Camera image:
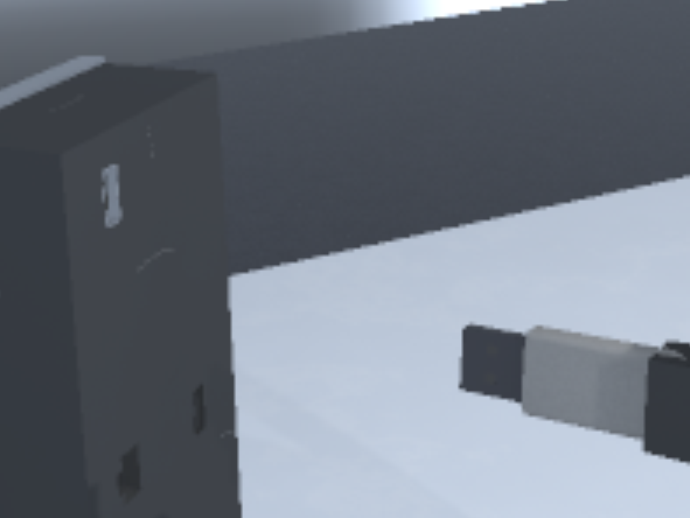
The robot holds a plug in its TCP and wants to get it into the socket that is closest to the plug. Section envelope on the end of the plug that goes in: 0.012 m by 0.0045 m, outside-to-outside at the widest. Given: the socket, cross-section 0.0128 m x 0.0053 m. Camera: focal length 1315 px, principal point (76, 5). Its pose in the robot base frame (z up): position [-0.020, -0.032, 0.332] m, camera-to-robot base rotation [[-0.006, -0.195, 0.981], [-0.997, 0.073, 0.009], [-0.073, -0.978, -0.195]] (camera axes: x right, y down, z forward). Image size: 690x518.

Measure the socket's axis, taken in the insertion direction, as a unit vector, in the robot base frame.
[0.56, 0.83, 0.00]

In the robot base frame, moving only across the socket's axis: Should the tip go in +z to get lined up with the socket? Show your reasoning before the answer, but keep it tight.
Move down in the image ≈ -19.6 mm, along [-0.36, 0.24, -0.90]
Move away from the camera ≈ -9.6 mm, along [0.75, -0.51, -0.43]
z: -19.6 × -0.9 + -9.6 × -0.43 = 21.8 mm
Final answer: yes

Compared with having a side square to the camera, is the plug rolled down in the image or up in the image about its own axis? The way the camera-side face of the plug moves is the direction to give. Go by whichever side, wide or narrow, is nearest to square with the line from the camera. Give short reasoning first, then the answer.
Across its tip, its midline runs from (462, 387) to (466, 325)
Square to the camera, that would run from (460, 388) to (468, 324)
So it's rolled about 13° down in the image
Final answer: down

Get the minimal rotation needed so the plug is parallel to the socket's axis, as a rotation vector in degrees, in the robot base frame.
[0, 0, 0]

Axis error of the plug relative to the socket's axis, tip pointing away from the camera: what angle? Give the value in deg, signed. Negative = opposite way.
0

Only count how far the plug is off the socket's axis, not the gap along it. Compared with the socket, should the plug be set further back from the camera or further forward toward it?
Further forward

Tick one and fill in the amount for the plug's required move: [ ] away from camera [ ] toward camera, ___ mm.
Toward camera, 9.6 mm

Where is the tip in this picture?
(464, 356)

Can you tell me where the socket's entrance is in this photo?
(111, 195)

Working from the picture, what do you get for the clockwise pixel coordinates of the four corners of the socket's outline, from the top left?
(102, 172), (115, 164), (119, 219), (106, 227)

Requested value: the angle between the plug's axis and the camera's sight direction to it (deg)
74

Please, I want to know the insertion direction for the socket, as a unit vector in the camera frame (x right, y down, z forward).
[-0.83, -0.05, 0.56]

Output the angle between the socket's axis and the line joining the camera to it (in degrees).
59

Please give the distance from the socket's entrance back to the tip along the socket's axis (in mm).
78.3

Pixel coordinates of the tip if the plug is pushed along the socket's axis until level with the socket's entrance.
(118, 287)

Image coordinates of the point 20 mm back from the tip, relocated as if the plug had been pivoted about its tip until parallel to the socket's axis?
(573, 377)
